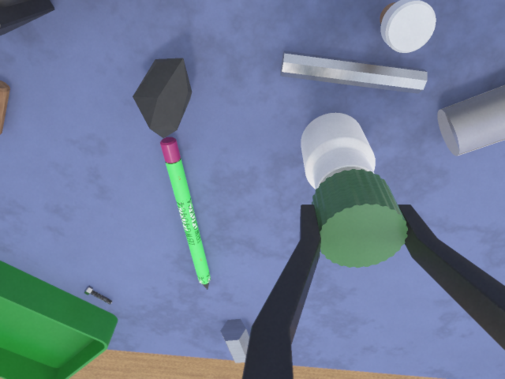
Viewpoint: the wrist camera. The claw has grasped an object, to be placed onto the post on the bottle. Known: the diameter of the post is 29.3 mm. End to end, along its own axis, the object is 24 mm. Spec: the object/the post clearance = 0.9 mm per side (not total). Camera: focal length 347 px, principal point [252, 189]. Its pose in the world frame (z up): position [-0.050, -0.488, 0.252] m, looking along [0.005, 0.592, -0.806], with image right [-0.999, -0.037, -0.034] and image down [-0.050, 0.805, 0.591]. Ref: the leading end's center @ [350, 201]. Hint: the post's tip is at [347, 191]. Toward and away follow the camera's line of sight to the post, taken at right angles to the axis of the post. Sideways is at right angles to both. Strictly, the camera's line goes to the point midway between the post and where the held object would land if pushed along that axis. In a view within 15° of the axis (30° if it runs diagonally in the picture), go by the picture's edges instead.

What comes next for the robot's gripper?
It's lined up and straight, so push it straight on.
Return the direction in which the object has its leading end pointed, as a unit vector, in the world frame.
[0.00, 0.00, -1.00]
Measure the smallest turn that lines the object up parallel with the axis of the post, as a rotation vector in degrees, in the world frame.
[0, 0, 0]
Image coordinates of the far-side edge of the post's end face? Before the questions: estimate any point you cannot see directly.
[353, 212]
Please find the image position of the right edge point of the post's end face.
[376, 182]
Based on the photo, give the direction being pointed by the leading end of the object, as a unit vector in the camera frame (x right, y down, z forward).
[0.03, -0.59, 0.81]
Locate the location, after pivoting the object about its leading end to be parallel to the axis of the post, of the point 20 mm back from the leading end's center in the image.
[359, 231]
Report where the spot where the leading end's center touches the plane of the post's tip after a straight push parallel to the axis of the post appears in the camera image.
[347, 191]
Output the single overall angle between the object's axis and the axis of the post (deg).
0 degrees
